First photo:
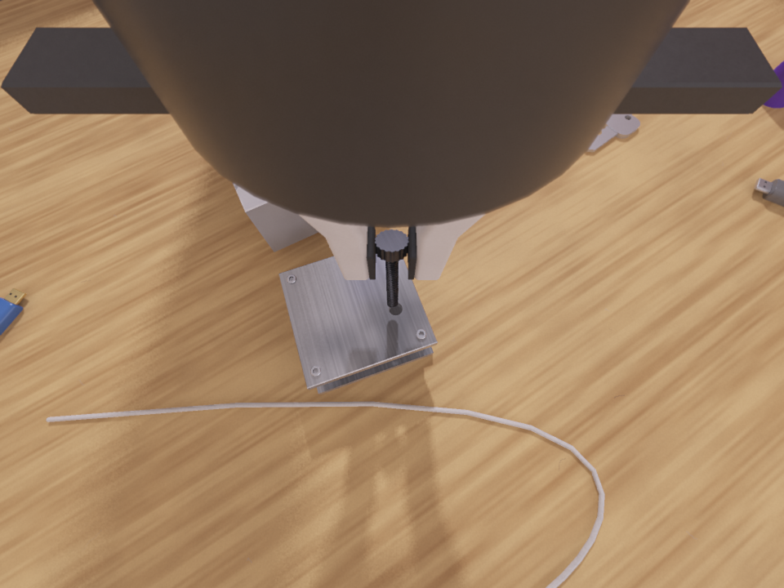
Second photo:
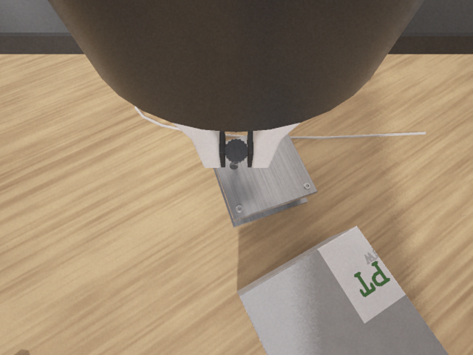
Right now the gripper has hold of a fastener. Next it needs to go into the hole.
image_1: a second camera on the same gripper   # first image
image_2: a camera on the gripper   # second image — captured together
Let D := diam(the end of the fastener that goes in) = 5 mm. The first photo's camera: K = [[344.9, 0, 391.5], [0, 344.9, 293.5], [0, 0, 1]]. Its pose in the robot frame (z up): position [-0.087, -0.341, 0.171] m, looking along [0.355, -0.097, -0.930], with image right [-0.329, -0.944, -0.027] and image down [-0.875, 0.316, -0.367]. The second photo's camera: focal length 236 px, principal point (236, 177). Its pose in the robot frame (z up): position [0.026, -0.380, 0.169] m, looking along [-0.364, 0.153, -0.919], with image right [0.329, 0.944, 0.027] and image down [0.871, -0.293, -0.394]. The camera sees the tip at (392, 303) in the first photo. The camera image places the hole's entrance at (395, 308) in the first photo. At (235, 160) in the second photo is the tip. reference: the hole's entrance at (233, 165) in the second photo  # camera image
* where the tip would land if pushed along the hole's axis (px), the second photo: (235, 165)
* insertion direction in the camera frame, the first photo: [0.03, 0.37, 0.93]
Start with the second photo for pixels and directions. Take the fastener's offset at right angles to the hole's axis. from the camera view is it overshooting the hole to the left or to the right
to the right
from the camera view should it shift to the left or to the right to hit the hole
to the left
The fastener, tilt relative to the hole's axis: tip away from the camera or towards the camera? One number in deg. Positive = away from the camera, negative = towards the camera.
+19.2
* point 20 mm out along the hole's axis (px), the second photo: (234, 150)
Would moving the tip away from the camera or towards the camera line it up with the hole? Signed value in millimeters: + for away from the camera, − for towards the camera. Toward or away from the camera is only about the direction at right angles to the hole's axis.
0
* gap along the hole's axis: 7 mm
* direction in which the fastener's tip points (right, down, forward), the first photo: [0.01, 0.65, 0.76]
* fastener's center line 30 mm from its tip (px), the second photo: (236, 152)
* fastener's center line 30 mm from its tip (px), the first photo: (391, 251)
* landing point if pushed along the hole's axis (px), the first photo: (393, 309)
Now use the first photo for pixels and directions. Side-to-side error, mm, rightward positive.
-1 mm
